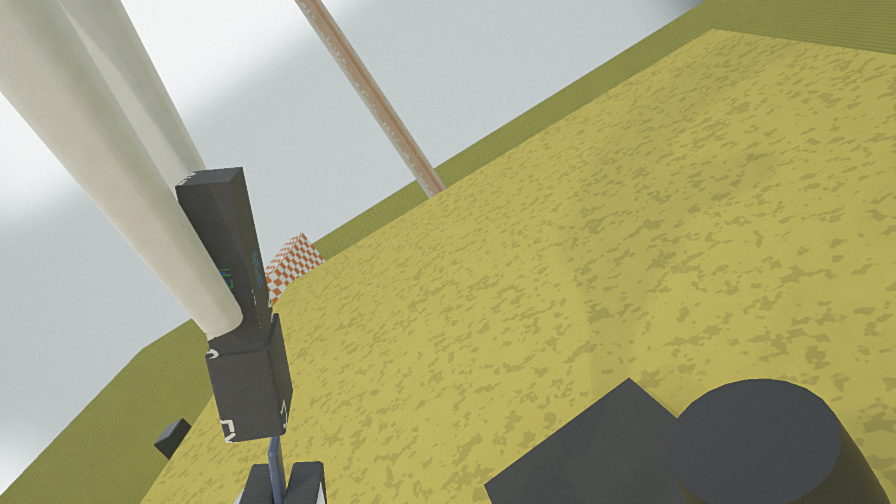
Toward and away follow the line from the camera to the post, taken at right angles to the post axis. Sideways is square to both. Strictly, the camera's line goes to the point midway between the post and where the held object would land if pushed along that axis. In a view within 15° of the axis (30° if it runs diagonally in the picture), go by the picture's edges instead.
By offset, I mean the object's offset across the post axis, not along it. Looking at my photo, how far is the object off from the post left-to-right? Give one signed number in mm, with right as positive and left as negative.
-1.4 mm
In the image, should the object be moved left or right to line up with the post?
Right
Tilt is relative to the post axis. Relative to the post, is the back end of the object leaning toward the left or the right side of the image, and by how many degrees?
Toward the left side, 3 degrees
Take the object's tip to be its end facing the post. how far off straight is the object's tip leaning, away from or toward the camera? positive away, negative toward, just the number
-3°
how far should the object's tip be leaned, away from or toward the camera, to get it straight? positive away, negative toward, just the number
+3°
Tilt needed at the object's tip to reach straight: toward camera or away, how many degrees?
Away, 3°
